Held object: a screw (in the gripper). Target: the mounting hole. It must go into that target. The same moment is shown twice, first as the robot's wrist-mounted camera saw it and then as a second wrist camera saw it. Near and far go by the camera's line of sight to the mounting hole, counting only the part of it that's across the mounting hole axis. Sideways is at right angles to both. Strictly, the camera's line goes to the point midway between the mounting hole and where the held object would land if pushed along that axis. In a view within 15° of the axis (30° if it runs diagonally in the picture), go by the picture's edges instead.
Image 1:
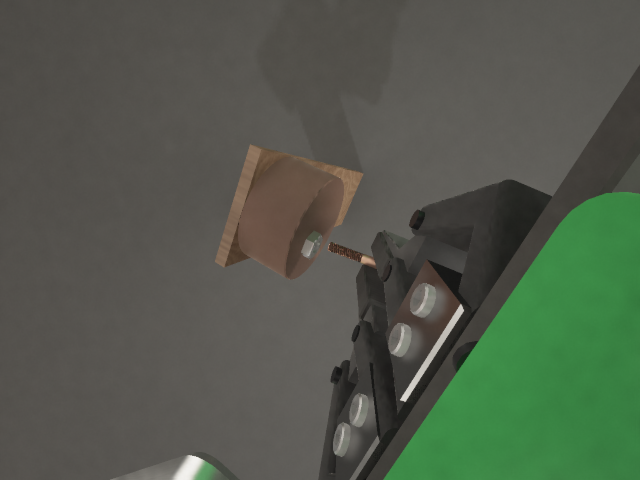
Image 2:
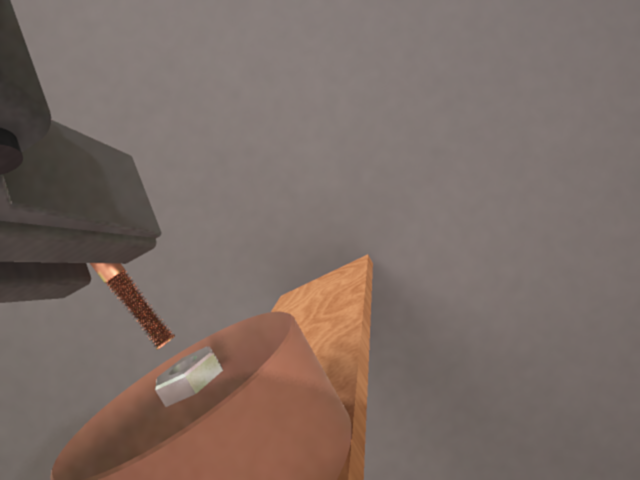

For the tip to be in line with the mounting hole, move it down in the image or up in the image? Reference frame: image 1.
Down

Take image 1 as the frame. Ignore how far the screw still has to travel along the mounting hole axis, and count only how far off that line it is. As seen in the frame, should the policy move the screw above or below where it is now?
Below
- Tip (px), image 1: [329, 246]
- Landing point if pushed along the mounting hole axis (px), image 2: [178, 363]

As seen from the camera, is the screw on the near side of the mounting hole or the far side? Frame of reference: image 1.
far
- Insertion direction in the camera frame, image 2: [0.47, 0.87, 0.13]
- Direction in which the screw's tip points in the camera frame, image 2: [0.58, 0.81, 0.09]
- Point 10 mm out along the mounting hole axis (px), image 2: [151, 313]
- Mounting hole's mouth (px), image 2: [182, 365]
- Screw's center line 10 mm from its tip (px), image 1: [352, 254]
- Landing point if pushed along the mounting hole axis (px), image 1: [320, 241]
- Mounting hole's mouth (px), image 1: [316, 247]
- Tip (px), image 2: [166, 342]
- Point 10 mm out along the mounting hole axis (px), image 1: [338, 259]
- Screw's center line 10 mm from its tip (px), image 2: [130, 295]

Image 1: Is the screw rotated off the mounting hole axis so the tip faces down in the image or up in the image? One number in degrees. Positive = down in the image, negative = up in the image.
6.9

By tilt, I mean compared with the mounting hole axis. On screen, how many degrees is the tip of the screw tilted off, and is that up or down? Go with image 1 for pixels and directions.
6.9°, down

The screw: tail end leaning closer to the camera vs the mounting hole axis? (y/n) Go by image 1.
Yes

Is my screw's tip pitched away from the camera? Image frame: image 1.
Yes.

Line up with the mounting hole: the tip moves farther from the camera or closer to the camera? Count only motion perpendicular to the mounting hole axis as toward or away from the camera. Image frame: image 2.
Closer

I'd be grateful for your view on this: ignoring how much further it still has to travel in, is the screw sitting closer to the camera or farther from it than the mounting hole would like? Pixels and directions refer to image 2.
farther

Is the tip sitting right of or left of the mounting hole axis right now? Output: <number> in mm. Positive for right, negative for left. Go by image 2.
-0.4

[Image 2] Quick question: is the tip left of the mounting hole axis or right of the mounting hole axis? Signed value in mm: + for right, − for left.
-0.4
